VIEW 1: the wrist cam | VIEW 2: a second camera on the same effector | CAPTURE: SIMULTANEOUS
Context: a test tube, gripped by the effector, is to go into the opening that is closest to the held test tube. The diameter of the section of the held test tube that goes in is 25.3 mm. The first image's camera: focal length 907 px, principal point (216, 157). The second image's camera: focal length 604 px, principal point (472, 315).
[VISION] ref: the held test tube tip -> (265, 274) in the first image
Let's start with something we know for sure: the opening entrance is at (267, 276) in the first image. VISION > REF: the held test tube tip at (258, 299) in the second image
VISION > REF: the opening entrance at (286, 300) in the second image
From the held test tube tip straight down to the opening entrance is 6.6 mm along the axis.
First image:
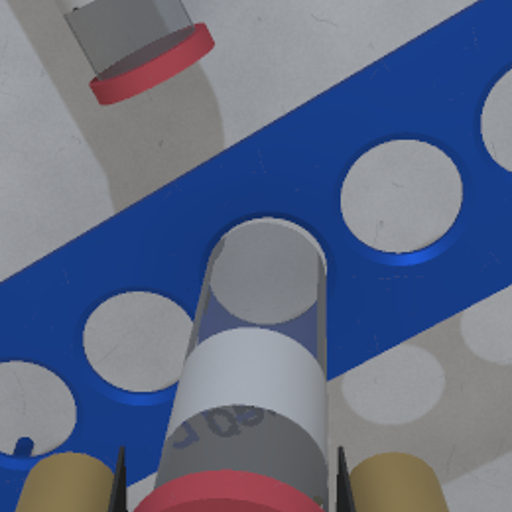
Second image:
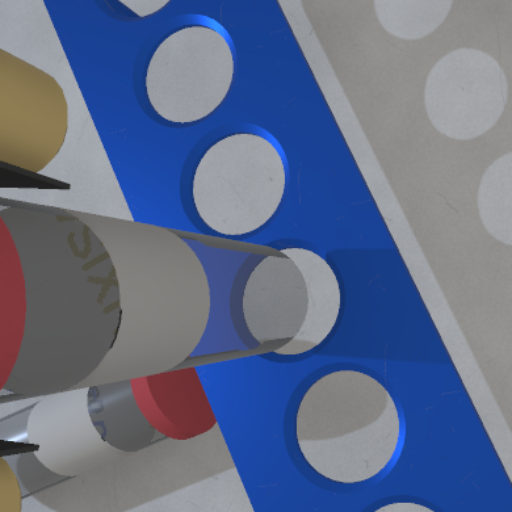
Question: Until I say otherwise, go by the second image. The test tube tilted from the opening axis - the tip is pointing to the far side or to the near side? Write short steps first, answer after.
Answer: If it were straight, the test tube would be seen about 31° from end-on
It's seen about 27° from end-on
Its rear end leans 31 - 27 = 4° to the near side, so its tip points to the far side
Answer: far side

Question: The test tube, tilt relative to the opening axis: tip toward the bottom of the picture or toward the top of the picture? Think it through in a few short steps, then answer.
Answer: Tip at (258, 299)
50 mm back along its center line: (101, 300)
If it were straight, that would be at (83, 268)
The difference has a component of 28.0 px toward the bottom of the picture
At about 6.56 px/mm, that's 28.0 / 6.56 = 4.3 mm
Its rear end leans asin(4.3 / 50) = 5° that way, so its tip points toward the top of the picture
Answer: up

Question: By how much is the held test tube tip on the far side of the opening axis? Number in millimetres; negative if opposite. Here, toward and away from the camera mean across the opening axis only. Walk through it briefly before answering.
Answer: The second image: tip at (258, 299), opening at (286, 300)
The first image: tip at (265, 274), opening at (267, 276)
Let g be the gap along the axis, d the offset away from the second image's camera, and s the offset downward in the second image
s ≈ 1.1 mm
In the second image it looks 6.2 mm out along the axis: 0.48 g + 0.88 d - 0.01 s = 6.2
In the first image it looks -0.4 mm out along the axis: 0.42 g - 0.89 d - 0.18 s = -0.4
Solving: g = 6.7 mm, d = 3.4 mm
Answer: +3.4
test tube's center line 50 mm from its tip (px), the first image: (249, 422)
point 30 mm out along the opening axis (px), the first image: (274, 342)
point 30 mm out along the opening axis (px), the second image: (210, 285)
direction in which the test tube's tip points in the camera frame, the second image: [0.13, -0.03, 0.99]
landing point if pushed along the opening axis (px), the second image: (273, 302)
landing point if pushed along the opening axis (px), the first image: (264, 261)

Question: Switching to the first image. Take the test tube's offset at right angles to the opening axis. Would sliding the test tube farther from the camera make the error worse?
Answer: No

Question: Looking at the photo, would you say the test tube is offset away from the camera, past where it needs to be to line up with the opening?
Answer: No

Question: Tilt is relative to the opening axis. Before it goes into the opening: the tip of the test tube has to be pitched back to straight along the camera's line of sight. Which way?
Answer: Away from the lens

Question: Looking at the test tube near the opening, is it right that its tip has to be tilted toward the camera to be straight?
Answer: No
